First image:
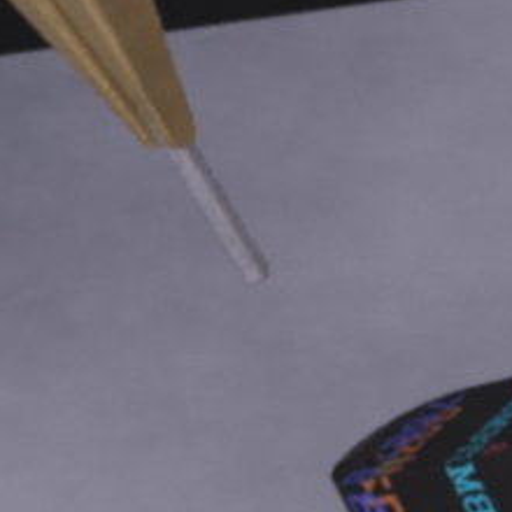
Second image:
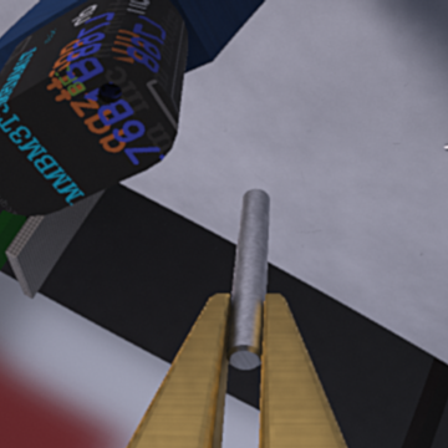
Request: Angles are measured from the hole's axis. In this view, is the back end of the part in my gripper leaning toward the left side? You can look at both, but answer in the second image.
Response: Yes
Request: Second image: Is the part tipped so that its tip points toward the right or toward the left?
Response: Its tip points toward the right.
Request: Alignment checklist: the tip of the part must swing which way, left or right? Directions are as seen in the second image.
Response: left
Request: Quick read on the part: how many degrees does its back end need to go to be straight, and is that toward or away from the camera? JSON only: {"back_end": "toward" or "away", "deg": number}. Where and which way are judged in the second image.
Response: {"back_end": "away", "deg": 6}
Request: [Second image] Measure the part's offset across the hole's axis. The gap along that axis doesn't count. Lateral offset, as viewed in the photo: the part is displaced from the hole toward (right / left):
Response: Right
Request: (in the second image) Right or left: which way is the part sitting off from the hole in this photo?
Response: right
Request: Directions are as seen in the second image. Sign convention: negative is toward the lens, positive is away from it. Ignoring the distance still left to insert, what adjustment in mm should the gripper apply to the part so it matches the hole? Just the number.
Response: -2.0
